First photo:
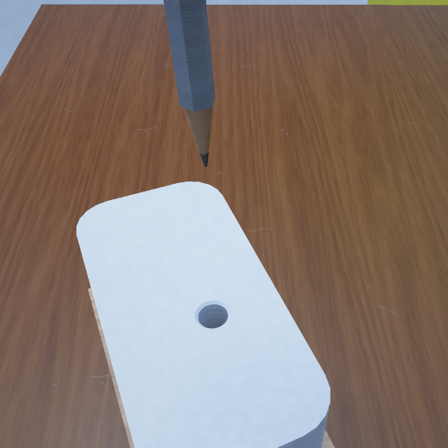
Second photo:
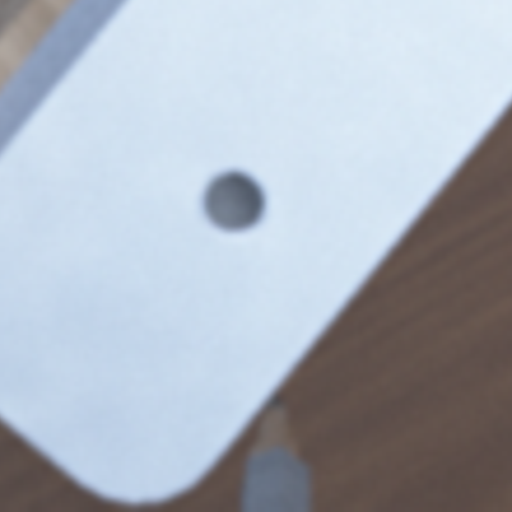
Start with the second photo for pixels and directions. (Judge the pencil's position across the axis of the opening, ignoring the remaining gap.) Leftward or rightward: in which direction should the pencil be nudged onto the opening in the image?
Leftward
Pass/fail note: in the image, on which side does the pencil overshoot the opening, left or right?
Right
